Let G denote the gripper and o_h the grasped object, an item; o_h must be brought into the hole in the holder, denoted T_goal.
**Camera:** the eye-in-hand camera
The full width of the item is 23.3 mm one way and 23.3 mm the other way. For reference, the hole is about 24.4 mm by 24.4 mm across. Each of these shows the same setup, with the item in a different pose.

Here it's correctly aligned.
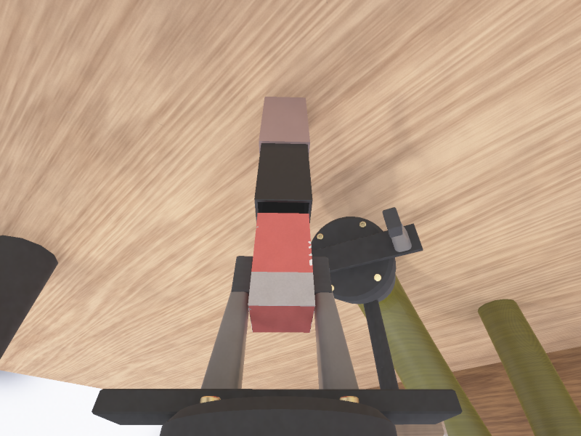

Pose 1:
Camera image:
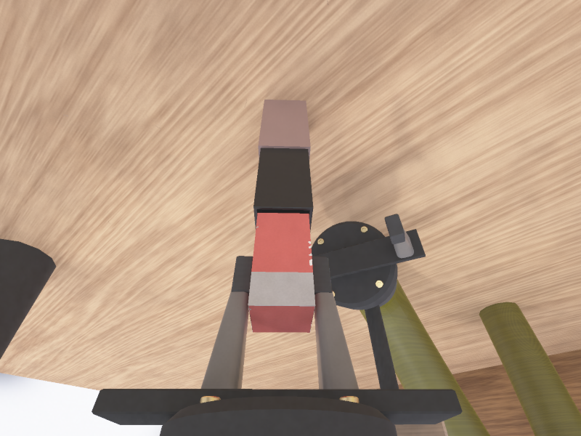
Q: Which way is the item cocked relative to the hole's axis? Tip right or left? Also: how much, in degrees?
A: 0°

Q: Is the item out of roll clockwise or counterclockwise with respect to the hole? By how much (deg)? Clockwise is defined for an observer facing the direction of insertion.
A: 0°

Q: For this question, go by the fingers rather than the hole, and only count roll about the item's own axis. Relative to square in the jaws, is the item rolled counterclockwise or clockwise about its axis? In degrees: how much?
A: 0°

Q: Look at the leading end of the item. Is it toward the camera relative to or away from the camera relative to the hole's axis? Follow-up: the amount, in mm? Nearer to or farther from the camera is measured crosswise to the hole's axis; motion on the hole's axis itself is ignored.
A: 0.0 mm

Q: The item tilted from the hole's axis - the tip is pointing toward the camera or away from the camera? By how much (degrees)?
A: 0°

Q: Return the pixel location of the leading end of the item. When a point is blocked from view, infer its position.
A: (283, 229)

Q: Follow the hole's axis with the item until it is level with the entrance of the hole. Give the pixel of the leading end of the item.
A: (283, 227)

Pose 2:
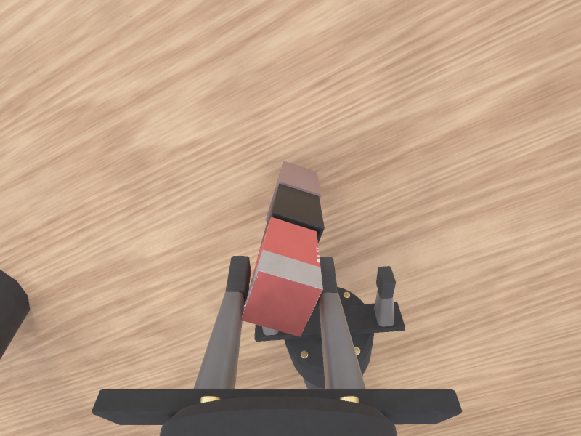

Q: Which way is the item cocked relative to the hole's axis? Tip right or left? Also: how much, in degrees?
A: 0°

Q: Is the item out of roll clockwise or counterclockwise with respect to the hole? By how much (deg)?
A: 1° clockwise

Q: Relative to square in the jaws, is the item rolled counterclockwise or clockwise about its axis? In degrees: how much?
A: 17° clockwise

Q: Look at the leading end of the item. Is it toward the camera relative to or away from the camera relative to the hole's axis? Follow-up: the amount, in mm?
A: 0.9 mm toward

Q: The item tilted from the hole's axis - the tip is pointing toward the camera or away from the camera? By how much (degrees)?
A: 0°

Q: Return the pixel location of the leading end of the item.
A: (286, 244)

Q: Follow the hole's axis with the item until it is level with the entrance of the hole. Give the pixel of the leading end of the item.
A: (286, 241)

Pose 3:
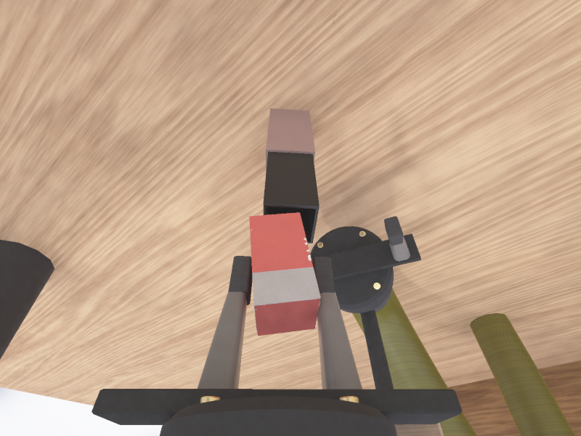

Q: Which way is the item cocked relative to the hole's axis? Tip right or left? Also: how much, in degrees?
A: 8° left

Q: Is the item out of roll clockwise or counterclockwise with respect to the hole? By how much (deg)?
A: 2° counterclockwise

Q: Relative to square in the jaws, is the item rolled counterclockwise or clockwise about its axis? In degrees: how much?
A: 0°

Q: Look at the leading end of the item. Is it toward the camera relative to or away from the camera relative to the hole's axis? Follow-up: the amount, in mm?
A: 3.3 mm toward

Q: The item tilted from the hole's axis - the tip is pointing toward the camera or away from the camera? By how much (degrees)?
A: 0°

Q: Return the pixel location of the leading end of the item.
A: (274, 231)

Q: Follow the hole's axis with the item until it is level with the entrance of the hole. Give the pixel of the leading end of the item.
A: (275, 220)
